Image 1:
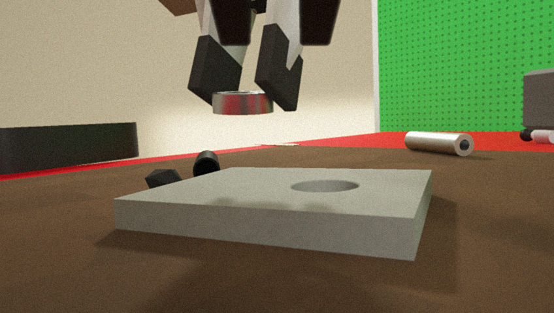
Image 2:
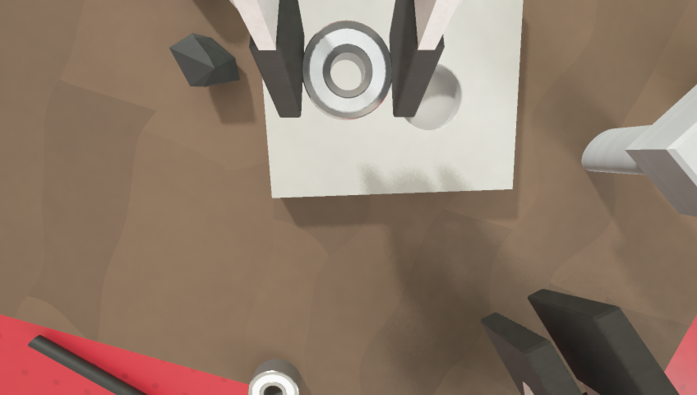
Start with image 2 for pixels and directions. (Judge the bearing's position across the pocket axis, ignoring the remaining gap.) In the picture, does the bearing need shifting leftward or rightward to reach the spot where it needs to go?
It needs shifting rightward.

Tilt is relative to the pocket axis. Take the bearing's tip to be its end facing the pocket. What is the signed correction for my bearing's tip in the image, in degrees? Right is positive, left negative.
5°

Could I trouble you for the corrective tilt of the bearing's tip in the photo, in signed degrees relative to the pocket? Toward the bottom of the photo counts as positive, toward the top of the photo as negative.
+5°

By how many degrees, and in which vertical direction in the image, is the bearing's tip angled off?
5° up
